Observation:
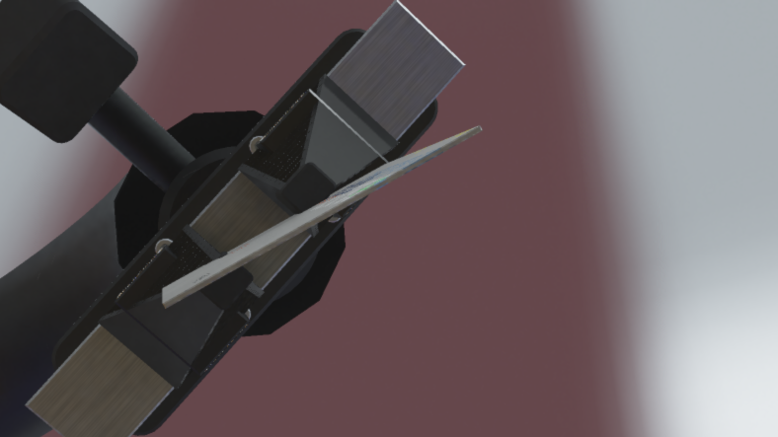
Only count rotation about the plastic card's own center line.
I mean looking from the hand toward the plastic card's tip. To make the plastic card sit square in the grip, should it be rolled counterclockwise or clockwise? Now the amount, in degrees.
clockwise, 19 degrees

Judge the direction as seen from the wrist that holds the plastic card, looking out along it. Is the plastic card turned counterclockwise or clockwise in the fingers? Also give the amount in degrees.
counterclockwise, 19 degrees

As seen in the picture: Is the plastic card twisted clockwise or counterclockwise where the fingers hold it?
clockwise

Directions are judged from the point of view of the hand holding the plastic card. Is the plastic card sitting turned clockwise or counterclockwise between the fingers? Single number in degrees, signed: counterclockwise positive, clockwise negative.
19
